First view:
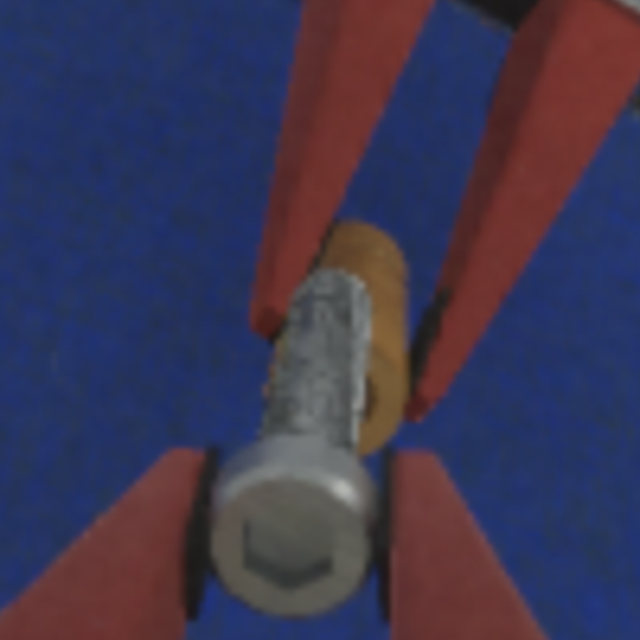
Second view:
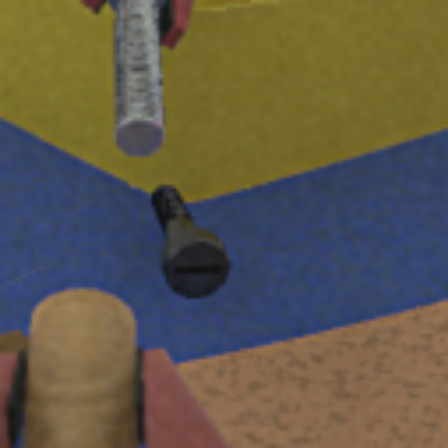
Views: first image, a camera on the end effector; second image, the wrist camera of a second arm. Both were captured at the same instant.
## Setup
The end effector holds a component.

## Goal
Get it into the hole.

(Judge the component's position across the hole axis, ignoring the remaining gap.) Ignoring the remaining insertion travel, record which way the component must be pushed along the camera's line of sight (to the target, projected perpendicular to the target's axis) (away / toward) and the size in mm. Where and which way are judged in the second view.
Away, 16.5 mm
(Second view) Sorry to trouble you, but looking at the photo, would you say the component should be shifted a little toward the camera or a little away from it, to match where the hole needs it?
away
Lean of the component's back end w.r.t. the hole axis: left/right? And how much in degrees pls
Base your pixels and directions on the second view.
right, 1°
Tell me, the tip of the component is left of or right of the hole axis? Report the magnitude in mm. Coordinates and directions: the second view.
right, 8.6 mm
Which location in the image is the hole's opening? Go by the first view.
x=335, y=398
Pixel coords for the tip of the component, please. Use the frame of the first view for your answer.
x=331, y=307
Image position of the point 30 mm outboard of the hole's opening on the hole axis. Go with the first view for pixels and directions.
x=323, y=508
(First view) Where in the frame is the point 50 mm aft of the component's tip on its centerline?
x=293, y=521
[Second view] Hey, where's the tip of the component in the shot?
x=139, y=138
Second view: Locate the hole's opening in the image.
x=83, y=326
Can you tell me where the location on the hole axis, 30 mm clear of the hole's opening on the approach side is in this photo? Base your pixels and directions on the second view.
x=86, y=196
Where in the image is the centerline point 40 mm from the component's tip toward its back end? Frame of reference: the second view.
x=136, y=11
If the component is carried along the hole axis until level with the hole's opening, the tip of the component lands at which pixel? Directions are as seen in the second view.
x=143, y=241
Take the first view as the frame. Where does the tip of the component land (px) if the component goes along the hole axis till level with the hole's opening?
x=340, y=237
